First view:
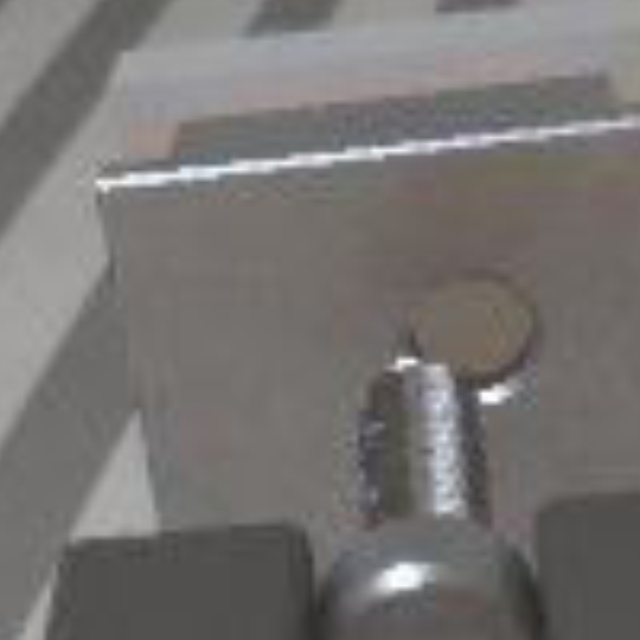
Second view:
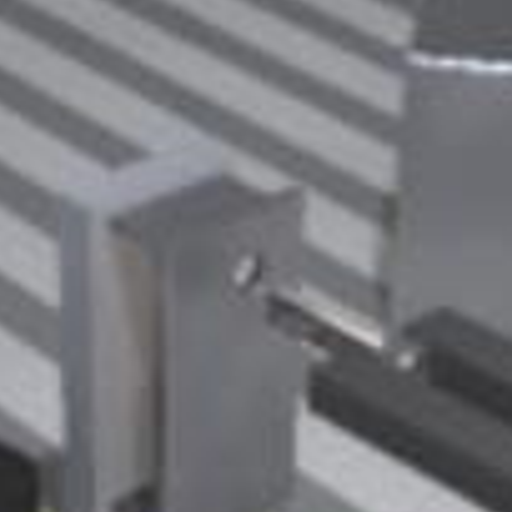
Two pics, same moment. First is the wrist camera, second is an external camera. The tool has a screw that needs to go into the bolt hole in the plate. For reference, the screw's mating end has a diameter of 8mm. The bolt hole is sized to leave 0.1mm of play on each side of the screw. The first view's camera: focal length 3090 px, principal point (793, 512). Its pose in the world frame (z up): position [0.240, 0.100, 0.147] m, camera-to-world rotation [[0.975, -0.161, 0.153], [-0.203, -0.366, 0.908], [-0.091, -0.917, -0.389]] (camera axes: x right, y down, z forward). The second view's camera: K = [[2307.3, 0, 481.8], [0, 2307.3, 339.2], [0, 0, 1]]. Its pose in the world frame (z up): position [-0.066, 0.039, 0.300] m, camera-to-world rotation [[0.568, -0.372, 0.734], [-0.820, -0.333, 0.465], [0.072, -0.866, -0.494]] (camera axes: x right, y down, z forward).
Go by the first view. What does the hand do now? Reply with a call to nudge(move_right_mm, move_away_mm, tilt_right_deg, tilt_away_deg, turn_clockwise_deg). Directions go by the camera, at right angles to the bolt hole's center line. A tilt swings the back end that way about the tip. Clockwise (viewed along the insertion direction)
nudge(3.3, -1.6, -1, -2, 0)
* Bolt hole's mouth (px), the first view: (471, 338)
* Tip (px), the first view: (421, 411)
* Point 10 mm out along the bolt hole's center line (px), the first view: (472, 389)
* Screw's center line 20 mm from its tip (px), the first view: (426, 541)
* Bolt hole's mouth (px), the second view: (252, 275)
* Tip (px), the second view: (275, 303)
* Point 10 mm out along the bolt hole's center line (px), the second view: (287, 293)
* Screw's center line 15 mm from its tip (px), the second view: (330, 332)
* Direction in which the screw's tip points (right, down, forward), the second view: [-0.77, -0.39, 0.51]
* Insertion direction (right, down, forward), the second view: [-0.76, -0.37, 0.54]
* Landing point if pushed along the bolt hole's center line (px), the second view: (239, 285)
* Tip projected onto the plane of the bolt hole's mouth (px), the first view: (422, 359)
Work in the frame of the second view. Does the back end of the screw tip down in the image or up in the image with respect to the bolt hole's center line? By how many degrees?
1° down
